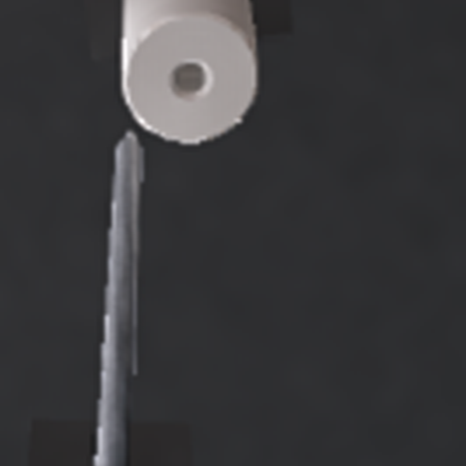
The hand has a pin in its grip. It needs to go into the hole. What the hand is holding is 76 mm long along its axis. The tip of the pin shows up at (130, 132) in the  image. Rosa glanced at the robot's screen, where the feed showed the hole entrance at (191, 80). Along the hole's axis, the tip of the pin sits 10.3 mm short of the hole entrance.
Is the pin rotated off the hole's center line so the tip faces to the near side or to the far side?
Near side
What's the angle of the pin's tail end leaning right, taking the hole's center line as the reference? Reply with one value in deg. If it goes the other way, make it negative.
-1
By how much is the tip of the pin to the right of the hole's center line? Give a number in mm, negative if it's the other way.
-6.1
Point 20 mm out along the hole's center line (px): (197, 177)
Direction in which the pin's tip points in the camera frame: [0.05, -0.70, 0.72]
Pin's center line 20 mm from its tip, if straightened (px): (128, 242)
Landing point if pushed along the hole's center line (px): (130, 85)
